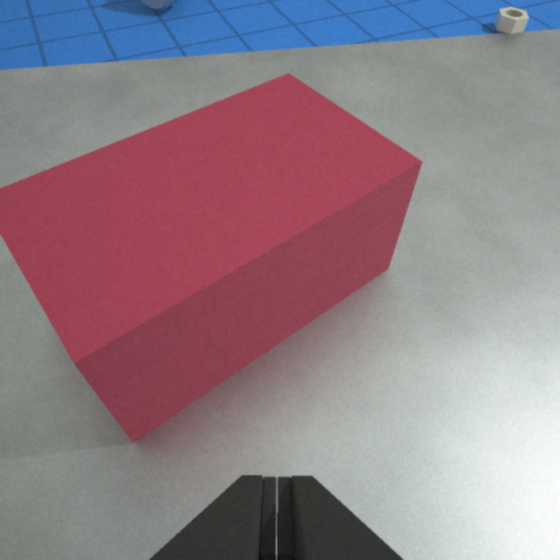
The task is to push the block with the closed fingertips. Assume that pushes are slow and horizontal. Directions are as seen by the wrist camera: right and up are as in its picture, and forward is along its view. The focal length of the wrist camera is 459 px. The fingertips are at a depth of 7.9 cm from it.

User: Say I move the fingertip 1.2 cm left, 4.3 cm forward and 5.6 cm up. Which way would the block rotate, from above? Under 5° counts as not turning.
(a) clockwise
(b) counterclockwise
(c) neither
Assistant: c

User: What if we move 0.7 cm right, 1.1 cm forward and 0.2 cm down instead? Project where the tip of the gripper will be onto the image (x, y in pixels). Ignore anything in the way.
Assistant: [311, 507]

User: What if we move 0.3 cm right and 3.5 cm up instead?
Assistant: [294, 320]

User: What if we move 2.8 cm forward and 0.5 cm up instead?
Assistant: [277, 440]
